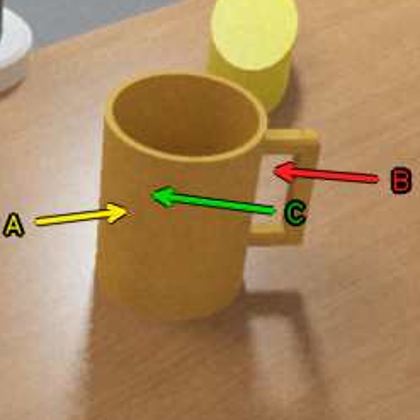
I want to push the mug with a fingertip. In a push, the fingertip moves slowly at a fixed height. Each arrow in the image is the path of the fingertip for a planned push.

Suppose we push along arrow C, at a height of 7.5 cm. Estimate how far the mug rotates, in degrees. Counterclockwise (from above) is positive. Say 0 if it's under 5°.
-27
